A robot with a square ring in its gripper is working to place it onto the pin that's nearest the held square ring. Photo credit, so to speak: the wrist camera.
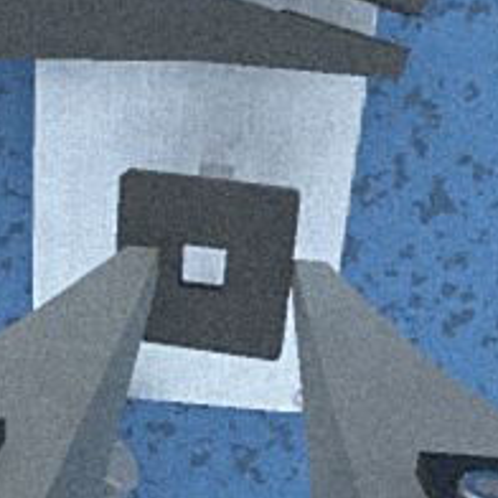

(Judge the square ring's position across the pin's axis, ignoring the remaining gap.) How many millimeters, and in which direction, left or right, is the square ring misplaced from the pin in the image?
1 mm, left

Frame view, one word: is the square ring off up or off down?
down

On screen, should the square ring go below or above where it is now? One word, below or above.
above

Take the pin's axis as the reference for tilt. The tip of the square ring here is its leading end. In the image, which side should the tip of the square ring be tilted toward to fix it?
Left

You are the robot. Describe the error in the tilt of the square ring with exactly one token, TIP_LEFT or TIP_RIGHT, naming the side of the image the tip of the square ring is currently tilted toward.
TIP_RIGHT
